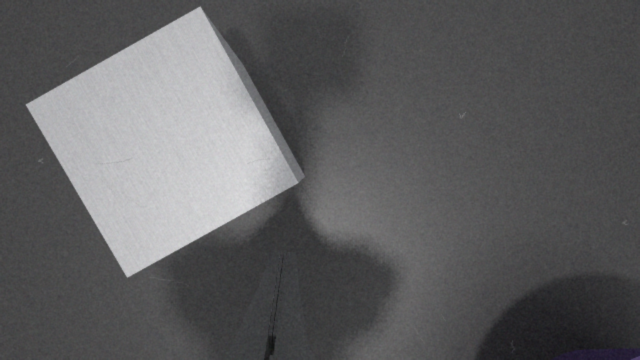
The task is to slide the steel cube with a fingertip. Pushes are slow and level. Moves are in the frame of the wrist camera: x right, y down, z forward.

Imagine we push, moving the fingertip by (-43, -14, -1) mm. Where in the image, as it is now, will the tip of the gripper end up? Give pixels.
(159, 219)

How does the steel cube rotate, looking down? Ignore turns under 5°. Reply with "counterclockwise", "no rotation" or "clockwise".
clockwise

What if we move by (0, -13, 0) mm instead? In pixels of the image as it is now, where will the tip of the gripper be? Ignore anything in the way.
(284, 223)

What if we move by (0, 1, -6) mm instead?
(282, 268)
